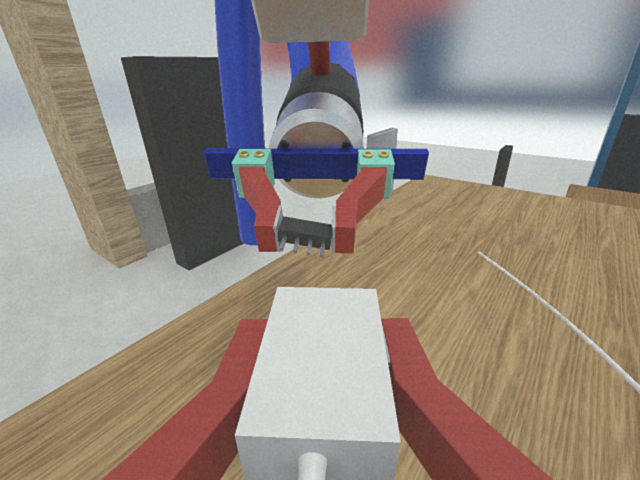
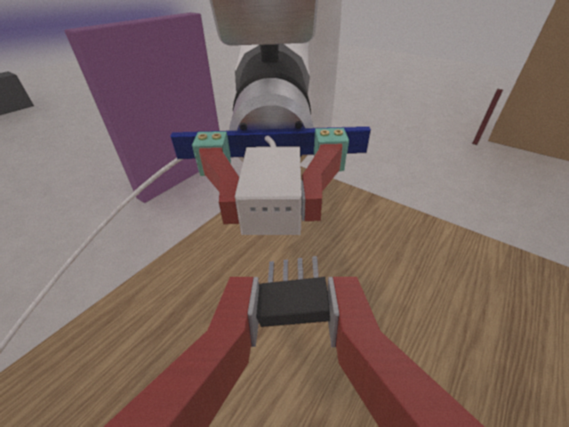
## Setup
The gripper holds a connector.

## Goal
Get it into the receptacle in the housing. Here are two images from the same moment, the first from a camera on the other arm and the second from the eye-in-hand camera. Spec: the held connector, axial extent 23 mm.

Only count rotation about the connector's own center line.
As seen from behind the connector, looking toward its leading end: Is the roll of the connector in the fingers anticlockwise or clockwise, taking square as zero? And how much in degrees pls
10° anticlockwise
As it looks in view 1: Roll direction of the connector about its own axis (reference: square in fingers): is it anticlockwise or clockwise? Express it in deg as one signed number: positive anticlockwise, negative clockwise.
-10
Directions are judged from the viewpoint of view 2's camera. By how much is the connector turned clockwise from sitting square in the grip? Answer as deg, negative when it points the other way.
-10
